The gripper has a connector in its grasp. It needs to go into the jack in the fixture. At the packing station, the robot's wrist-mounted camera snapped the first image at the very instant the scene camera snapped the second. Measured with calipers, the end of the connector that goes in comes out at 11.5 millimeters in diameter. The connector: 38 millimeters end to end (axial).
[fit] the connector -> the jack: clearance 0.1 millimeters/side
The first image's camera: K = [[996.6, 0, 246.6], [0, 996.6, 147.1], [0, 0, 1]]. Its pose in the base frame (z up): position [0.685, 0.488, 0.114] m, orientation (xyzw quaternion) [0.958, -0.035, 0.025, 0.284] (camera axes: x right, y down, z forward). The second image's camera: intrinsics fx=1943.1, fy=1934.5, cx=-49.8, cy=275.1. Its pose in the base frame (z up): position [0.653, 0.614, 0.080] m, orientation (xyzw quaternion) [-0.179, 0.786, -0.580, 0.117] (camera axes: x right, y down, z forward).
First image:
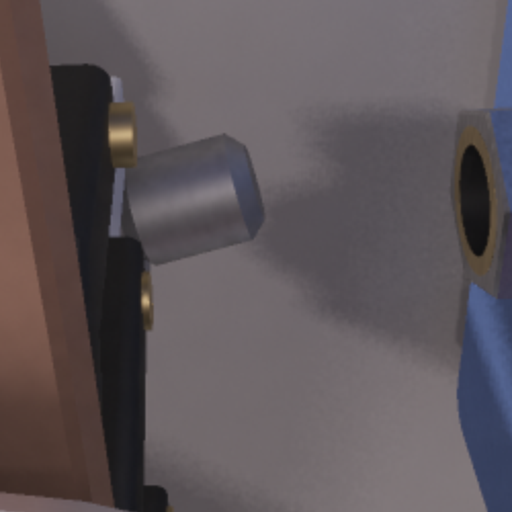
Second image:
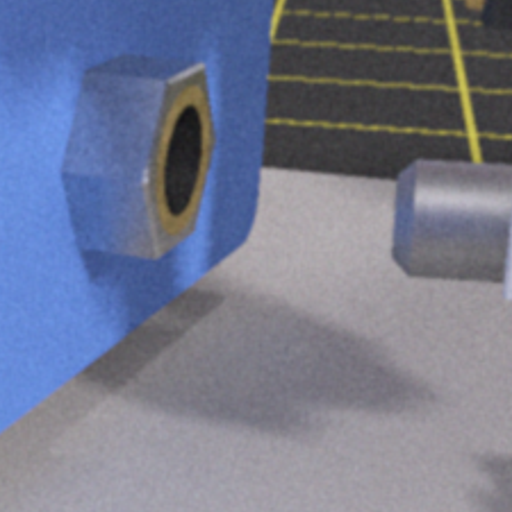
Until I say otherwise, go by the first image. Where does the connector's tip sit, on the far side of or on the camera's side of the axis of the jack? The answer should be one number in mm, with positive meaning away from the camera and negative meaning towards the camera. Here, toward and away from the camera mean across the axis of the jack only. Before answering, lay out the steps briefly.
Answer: The first image: tip at [254, 182], jack at [474, 200]
The second image: tip at [394, 217], jack at [183, 160]
Let g be the gap along the axis, d the offset away from the first image's camera, and s the offset downward in the first image
s ≈ -3.2 mm
In the first image it looks 22.2 mm out along the axis: 0.96 g + 0.26 d = 22.2
In the second image it looks 2.7 mm across the axis (down is positive): 0.64 d - 0.77 s = 2.7
Solving: g = 23.0 mm, d = 0.4 mm
So: +0.4

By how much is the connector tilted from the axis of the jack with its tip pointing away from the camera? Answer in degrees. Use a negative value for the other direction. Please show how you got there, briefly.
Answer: If it were straight, the connector would be seen about 87° from end-on
It's seen about 94° from end-on
Its back end leans 94 - 87 = 7° away from the camera, so its tip points towards the camera
So: -7

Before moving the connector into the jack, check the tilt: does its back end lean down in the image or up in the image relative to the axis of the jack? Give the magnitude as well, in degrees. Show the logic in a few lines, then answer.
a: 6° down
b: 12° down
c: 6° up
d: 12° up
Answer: Tip at [254, 182]
10 mm back along its center line: [163, 207]
If it were straight, that would be at [159, 187]
The difference has a component of 19.5 px down in the image
At about 9.58 px/mm, that's 19.5 / 9.58 = 2.0 mm
Its back end leans asin(2.0 / 10) = 12° that way, so its tip points up in the image
So: b

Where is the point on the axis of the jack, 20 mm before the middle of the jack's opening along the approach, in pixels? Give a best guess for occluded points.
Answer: [284, 211]

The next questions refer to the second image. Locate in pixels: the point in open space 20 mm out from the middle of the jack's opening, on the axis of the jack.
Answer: [373, 186]

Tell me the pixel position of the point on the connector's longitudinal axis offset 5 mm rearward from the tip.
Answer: [446, 220]

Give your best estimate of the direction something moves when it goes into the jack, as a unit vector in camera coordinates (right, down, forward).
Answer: [-0.90, -0.15, 0.42]

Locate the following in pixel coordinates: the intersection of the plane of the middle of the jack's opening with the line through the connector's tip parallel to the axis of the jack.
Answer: [174, 186]

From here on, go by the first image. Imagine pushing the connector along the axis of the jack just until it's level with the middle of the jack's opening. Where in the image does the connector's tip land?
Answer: [471, 170]
